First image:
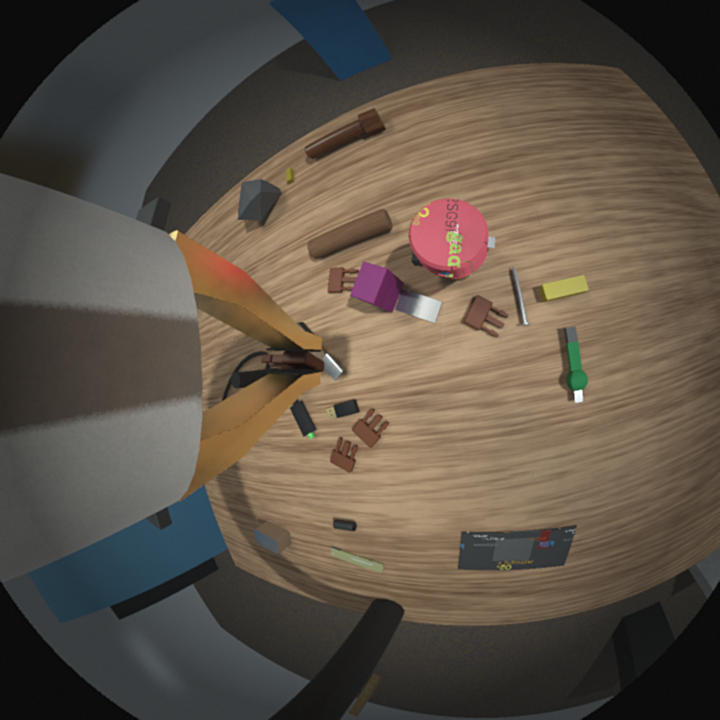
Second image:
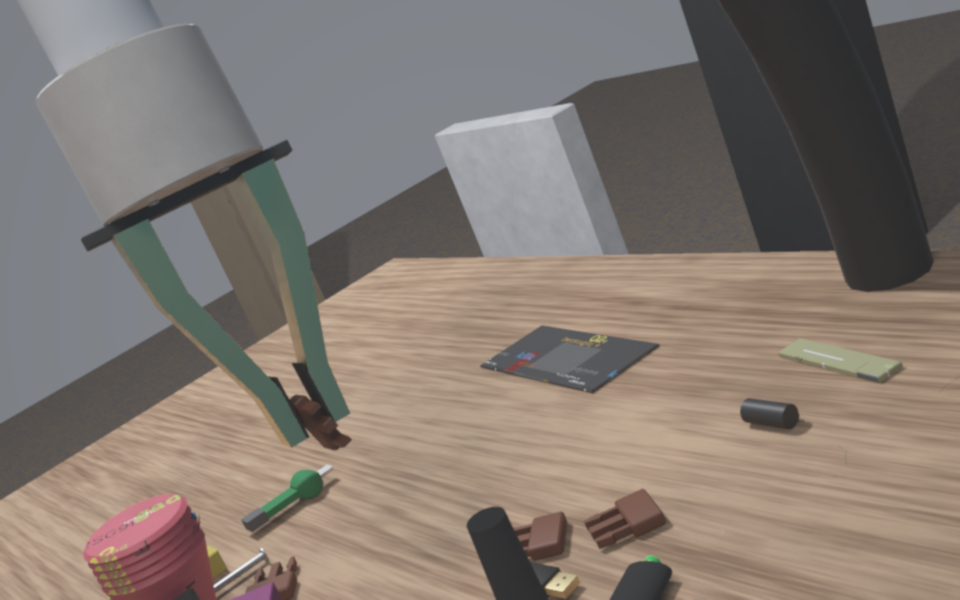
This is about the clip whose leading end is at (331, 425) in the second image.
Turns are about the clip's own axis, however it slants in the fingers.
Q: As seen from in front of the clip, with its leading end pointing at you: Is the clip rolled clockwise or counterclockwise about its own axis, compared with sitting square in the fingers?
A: Counterclockwise

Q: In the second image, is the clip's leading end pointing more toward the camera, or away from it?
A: Toward
